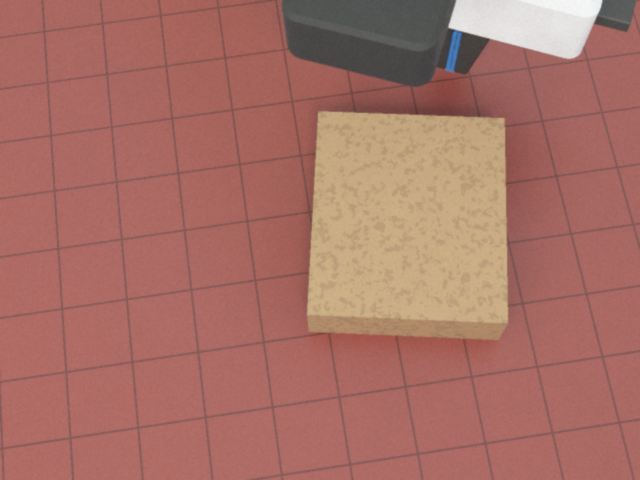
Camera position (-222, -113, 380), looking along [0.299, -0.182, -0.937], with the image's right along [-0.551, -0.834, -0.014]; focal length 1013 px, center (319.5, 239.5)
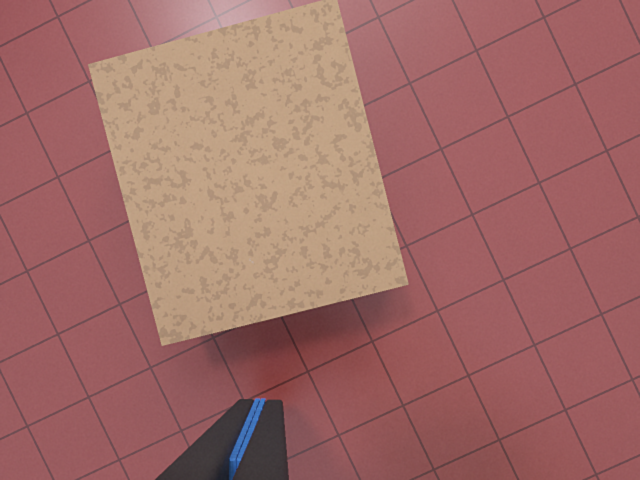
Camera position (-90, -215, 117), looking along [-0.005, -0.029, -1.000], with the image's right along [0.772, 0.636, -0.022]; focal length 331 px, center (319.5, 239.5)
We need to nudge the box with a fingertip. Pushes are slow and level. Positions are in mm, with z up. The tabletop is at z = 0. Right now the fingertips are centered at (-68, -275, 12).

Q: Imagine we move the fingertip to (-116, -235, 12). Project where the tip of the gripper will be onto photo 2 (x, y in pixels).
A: (224, 229)

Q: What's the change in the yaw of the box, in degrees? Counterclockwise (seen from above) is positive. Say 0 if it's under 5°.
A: -18

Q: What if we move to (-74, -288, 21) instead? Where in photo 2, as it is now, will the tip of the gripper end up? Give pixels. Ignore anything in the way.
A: (210, 459)
